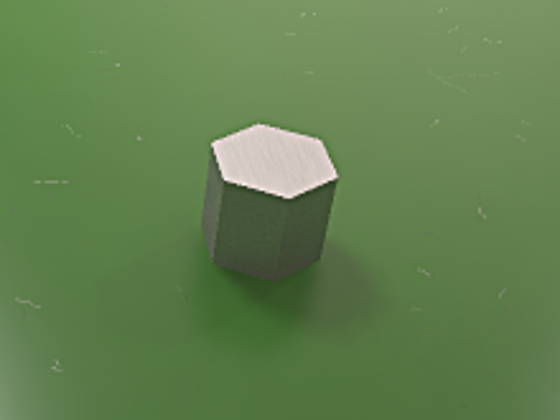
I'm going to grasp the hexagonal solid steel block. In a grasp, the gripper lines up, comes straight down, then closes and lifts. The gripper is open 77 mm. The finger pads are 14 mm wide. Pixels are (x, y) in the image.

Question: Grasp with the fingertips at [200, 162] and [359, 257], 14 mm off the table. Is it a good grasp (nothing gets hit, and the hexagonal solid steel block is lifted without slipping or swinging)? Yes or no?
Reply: Yes
